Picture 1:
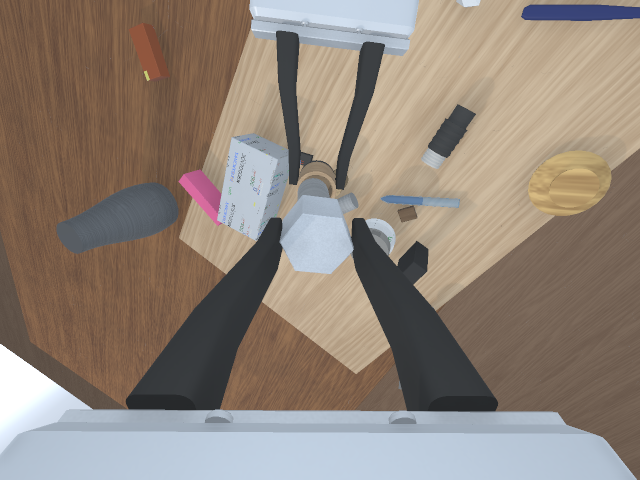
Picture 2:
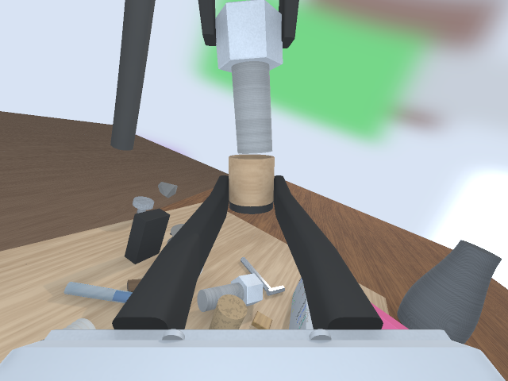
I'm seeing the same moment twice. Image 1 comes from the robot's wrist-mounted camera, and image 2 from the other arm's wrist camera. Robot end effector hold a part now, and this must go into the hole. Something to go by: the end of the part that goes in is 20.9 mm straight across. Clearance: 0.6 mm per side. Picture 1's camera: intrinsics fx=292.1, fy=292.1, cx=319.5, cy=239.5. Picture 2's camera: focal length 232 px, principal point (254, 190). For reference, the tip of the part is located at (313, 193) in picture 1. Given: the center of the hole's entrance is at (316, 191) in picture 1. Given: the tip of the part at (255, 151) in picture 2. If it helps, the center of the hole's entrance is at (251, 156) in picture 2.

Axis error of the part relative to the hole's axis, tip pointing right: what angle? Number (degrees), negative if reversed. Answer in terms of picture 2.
4
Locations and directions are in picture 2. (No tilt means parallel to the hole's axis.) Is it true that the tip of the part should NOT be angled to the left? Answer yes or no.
no
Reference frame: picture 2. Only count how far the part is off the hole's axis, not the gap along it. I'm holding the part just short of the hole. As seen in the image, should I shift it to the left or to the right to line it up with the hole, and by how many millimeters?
To the left, 2.0 mm
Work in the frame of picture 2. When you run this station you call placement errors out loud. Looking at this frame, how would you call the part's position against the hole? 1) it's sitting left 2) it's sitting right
2
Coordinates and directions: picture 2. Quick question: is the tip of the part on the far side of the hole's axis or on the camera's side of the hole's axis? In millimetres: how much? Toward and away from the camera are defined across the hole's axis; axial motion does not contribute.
0.4 mm to the far side
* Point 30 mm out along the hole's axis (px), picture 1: (314, 208)
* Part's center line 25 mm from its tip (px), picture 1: (314, 207)
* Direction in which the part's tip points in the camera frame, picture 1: [-0.05, -0.49, 0.87]
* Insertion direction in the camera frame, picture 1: [0.01, -0.48, 0.88]
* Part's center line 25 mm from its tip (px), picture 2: (252, 108)
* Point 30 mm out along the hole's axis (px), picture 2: (252, 103)
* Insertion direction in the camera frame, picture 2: [-0.01, 0.97, 0.25]
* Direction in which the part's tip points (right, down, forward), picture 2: [0.06, 0.97, 0.24]
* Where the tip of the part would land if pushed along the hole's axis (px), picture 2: (254, 156)
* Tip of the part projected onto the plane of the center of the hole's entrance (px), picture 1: (313, 191)
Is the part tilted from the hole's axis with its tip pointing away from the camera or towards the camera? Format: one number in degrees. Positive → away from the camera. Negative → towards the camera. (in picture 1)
0
